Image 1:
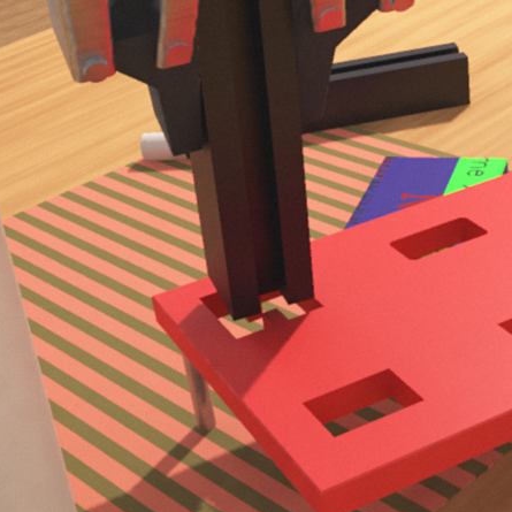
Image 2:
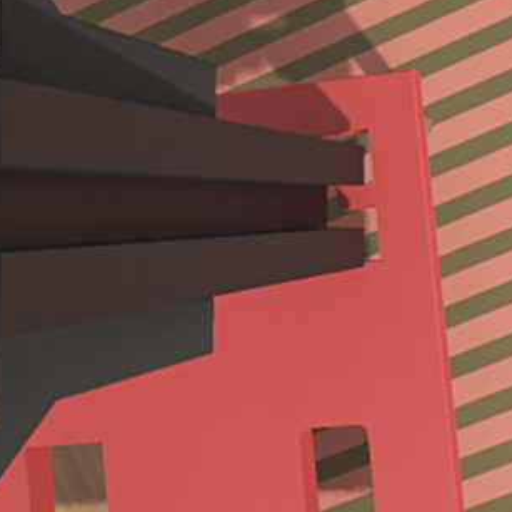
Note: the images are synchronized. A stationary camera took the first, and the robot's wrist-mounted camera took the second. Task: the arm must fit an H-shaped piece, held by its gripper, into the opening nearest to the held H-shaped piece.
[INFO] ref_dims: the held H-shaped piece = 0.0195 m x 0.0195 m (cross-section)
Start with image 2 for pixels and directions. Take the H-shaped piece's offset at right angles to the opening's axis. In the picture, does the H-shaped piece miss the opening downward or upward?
It misses downward in the picture.
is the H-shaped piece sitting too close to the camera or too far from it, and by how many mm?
too close to the camera, 0.8 mm
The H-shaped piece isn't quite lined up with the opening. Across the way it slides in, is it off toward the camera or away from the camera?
toward
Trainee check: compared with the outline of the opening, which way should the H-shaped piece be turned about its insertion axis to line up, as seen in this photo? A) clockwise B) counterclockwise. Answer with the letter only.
B
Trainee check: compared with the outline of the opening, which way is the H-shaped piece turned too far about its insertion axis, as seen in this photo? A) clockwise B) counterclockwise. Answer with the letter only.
A
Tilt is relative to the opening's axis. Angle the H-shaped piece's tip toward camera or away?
away
